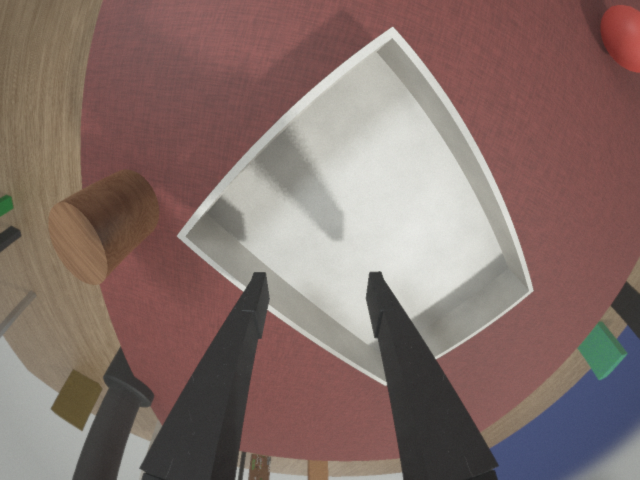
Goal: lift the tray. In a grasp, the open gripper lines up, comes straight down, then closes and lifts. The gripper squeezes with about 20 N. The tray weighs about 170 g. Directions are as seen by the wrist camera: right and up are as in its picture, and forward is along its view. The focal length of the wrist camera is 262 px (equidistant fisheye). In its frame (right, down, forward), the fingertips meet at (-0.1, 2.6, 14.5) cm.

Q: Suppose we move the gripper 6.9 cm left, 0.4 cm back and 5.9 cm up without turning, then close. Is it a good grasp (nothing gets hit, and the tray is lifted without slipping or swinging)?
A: No.

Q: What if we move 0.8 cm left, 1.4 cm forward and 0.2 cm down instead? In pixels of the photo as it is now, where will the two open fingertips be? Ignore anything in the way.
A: (260, 284) and (350, 284)

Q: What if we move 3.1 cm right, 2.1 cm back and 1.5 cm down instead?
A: (322, 323) and (429, 317)

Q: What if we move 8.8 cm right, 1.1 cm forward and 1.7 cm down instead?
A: (411, 307) and (482, 300)

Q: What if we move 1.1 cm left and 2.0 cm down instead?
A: (251, 318) and (347, 319)

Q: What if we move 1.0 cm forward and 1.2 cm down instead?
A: (271, 303) and (363, 302)

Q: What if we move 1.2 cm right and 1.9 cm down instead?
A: (289, 318) and (385, 316)
